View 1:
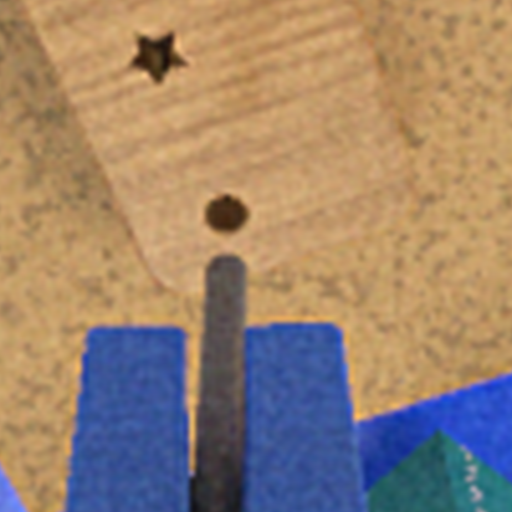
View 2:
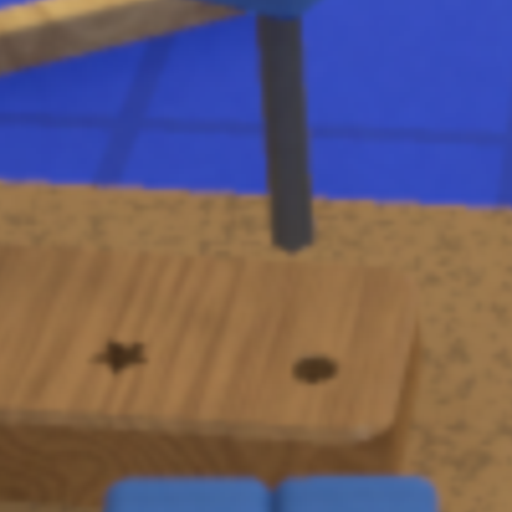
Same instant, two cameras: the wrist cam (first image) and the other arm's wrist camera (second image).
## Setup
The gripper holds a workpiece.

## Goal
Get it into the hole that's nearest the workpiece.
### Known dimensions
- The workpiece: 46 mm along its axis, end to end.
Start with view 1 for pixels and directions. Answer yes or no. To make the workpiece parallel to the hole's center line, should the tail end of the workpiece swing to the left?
No
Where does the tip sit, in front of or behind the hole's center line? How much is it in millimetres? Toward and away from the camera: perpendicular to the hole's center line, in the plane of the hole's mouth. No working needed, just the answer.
2.0 mm in front
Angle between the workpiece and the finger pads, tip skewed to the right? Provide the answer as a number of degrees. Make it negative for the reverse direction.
+2
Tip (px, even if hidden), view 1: (227, 268)
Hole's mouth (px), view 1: (225, 215)
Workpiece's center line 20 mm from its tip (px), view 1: (221, 375)
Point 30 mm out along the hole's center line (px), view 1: (229, 360)
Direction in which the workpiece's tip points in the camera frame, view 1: [-0.03, -0.52, 0.85]
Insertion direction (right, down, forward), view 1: [-0.07, -0.52, 0.85]
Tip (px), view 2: (293, 244)
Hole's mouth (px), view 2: (314, 367)
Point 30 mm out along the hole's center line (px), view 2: (304, 125)
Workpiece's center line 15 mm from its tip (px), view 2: (285, 121)
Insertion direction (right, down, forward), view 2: [0.00, 0.82, 0.58]
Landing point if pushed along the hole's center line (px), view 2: (298, 363)
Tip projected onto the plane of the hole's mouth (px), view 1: (225, 201)
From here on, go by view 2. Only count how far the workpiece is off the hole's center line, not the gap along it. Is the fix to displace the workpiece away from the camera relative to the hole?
No
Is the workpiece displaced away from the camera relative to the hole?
Yes
